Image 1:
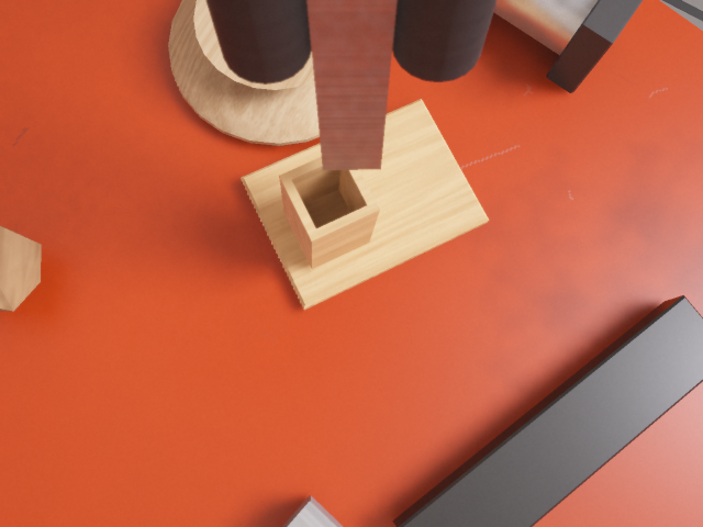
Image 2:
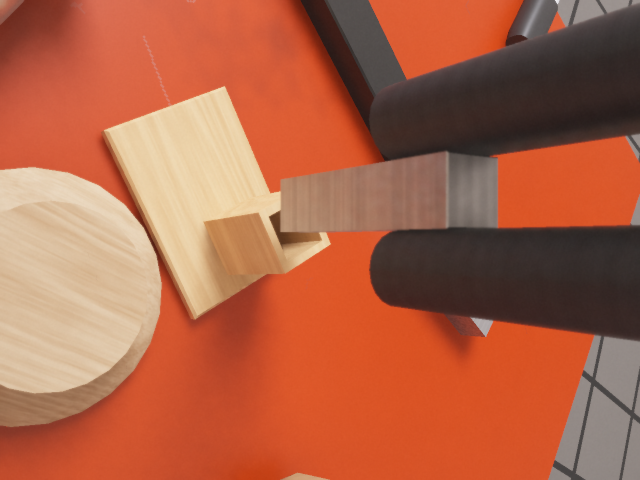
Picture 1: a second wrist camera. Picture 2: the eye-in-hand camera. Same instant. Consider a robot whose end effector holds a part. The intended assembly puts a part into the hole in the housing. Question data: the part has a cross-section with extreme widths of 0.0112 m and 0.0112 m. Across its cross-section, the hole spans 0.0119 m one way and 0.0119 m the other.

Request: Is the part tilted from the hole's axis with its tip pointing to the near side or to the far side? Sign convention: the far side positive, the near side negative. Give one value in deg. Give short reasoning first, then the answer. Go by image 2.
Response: If it were straight, the part would be seen about 38° from end-on
It's seen about 32° from end-on
Its back end leans 38 - 32 = 6° to the near side, so its tip points to the far side
Answer: 6

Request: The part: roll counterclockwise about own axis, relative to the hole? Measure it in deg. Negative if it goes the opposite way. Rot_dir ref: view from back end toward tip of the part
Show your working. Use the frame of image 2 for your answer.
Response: Across its tip, its midline runs from (302, 180) to (302, 232)
Matched to the hole, that would run from (292, 182) to (311, 229)
So it's rolled about 26° clockwise
Answer: -26

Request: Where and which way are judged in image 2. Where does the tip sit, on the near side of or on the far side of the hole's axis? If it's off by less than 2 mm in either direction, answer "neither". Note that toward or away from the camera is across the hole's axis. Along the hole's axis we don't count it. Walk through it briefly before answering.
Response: Image 2: tip at (302, 206), hole at (296, 228)
Image 1: tip at (351, 144), hole at (329, 192)
Let g be the gap along the axis, d the offset away from image 2's camera, and s the offset downward in image 2
s ≈ -4.9 mm
In image 2 it looks 1.8 mm out along the axis: 0.6 g + 0.8 d + 0.02 s = 1.8
In image 1 it looks 9.6 mm out along the axis: 0.33 g - 0.92 d - 0.2 s = 9.6
Solving: g = 10.6 mm, d = -5.6 mm
Answer: Near side

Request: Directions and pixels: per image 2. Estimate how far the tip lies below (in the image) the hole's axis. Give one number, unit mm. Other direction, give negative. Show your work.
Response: Tip at (302, 206), hole at (296, 228)
Gap along the axis ≈ 10.7 mm
Pushed straight in, it lands at (274, 211)
Its miss has a component of 20.6 px toward the top of the picture
Scale that way ≈ 4.25 px/mm
Offset = 20.6 / 4.25 = 4.8 mm
Answer: -4.8

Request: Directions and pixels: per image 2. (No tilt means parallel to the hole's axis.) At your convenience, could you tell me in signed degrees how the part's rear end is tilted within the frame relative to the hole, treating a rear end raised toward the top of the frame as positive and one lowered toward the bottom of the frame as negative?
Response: -2°

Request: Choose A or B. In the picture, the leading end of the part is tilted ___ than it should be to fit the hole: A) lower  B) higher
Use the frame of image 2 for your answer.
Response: B
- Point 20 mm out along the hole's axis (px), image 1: (332, 155)
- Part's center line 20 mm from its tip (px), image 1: (351, 85)
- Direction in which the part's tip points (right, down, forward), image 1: [0.00, 0.32, 0.95]
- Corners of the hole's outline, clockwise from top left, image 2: (268, 216), (304, 196), (322, 240), (288, 262)
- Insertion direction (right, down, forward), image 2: [-0.63, 0.06, 0.78]
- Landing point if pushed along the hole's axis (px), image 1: (348, 164)
